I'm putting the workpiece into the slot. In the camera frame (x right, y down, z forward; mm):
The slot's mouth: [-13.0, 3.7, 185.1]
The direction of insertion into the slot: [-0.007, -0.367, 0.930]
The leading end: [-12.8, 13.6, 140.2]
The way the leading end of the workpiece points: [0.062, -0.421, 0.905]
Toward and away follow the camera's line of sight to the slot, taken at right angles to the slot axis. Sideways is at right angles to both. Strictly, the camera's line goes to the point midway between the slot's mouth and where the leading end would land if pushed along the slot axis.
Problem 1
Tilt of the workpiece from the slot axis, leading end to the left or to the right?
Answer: Right

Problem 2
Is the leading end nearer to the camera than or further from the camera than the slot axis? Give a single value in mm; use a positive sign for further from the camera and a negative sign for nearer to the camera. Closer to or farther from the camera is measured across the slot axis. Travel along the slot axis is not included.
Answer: -7.2

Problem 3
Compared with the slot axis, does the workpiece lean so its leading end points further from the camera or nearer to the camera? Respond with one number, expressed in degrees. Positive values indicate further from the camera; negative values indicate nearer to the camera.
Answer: -4

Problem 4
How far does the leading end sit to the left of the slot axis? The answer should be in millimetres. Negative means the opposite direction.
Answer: 1.3
